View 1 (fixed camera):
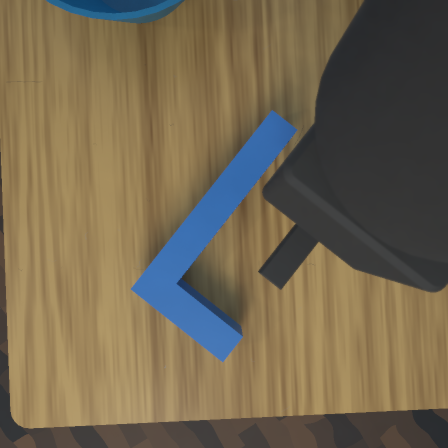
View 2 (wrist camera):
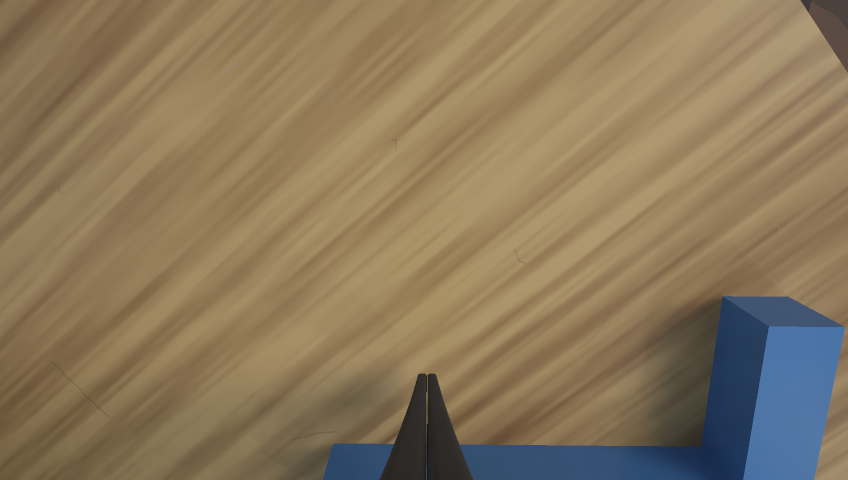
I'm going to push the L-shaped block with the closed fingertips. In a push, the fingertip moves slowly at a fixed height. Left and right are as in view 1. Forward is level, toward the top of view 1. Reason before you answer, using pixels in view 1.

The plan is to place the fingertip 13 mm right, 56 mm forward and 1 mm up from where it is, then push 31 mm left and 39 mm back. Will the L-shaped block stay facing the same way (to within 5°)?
Center of mass: [211, 239]
Path: [315, 109] to [267, 169]
Looking along the push, its line passes 1 mm left of the center of mass.
That leaves almost no lever to turn it.
Answer: Yes
